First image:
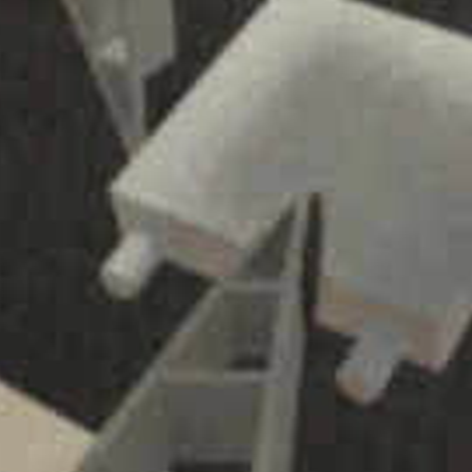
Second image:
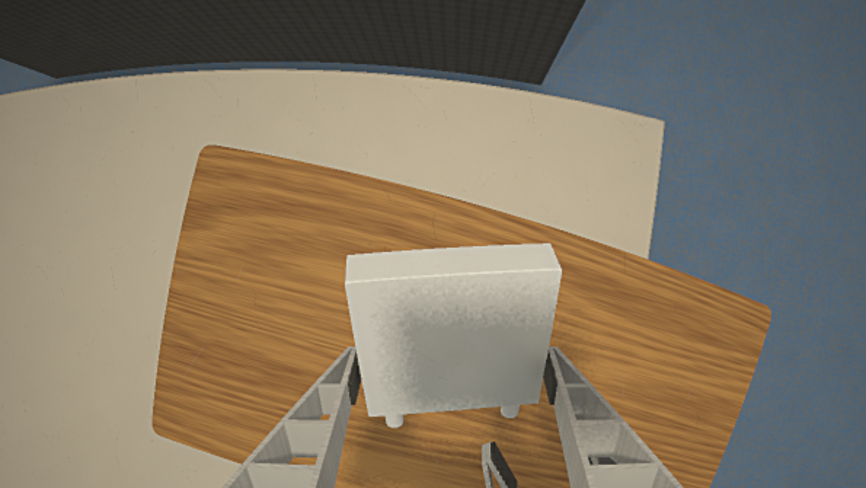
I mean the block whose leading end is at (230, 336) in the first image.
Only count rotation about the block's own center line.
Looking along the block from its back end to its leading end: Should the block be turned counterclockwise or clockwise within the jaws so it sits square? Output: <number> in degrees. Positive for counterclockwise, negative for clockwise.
-6
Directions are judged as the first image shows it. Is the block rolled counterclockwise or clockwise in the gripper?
clockwise
